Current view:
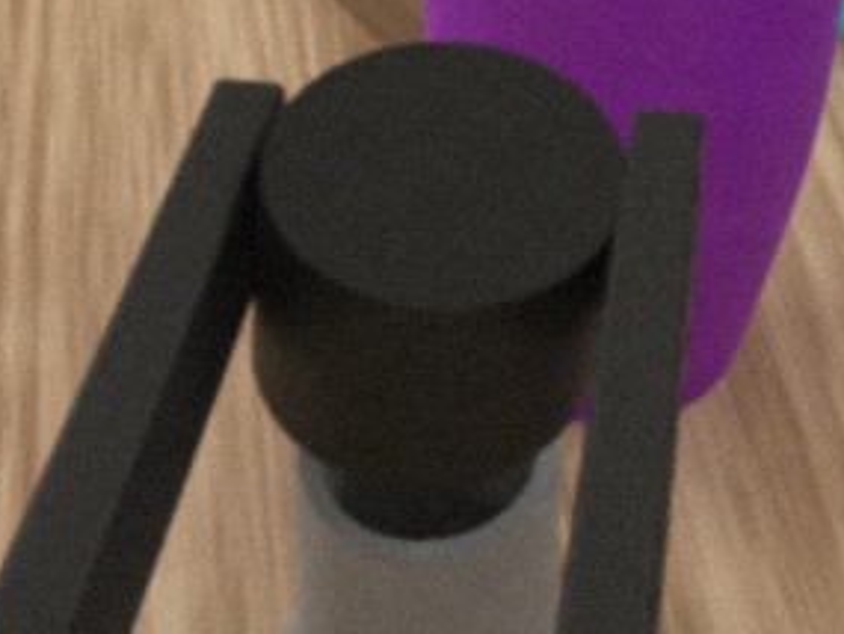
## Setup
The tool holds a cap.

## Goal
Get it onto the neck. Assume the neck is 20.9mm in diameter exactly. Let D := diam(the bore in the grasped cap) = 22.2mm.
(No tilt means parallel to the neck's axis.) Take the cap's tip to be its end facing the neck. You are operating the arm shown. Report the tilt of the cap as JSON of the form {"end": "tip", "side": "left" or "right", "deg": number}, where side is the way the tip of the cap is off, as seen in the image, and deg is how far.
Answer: {"end": "tip", "side": "left", "deg": 4}
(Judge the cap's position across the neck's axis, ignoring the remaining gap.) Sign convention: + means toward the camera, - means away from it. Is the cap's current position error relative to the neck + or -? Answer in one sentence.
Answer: The error is +.
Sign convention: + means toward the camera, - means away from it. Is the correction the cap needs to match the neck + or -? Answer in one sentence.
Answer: The correction is -.
